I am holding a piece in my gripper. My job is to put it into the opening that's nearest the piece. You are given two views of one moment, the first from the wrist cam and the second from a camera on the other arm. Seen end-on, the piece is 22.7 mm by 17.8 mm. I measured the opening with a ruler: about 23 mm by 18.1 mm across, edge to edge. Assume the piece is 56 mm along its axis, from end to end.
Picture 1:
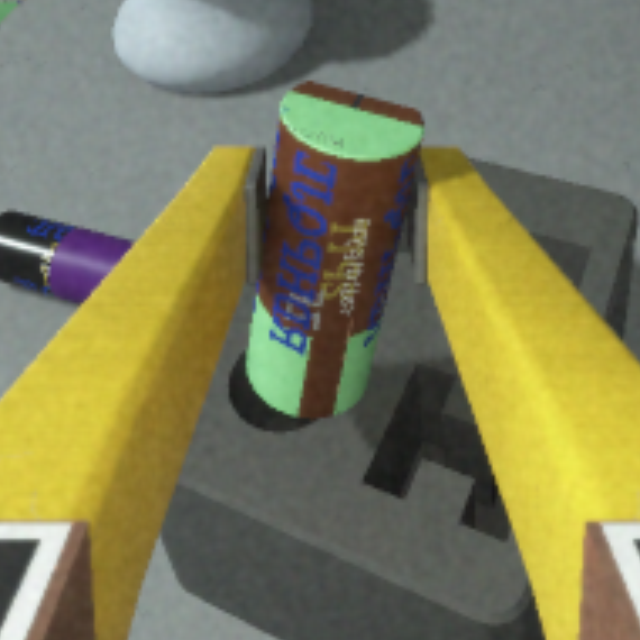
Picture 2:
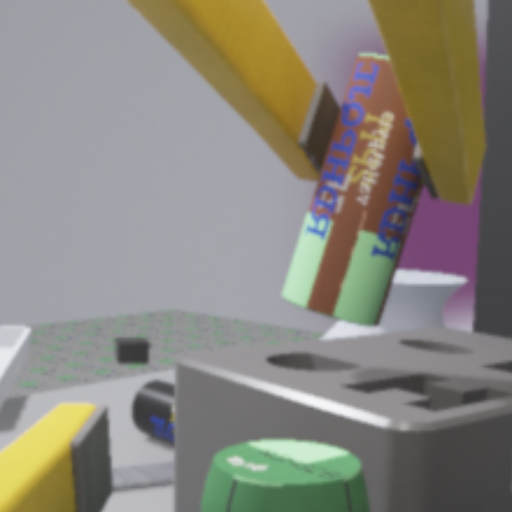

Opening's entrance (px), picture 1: (285, 378)
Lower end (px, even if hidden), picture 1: (307, 367)
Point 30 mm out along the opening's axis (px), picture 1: (263, 278)
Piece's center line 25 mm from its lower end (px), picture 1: (325, 265)
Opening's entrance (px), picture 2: (314, 361)
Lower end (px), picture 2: (330, 311)
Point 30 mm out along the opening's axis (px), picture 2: (319, 234)
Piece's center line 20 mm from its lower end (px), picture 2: (357, 226)
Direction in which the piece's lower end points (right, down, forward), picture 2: [-0.30, 0.95, 0.10]
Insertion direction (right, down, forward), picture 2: [-0.04, 0.99, 0.11]
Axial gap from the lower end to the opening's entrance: 13.3 mm
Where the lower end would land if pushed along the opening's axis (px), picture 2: (327, 369)
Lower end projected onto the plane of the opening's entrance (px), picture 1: (315, 410)
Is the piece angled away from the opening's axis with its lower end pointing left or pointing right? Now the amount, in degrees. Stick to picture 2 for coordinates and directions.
Left, 15°
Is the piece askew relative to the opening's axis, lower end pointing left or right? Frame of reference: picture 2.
Left
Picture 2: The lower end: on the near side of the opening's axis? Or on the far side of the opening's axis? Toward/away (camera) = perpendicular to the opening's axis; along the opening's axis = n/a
Near side
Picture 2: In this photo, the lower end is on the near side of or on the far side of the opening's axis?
Near side
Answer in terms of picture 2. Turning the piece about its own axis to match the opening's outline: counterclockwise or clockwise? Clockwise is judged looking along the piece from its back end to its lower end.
Clockwise
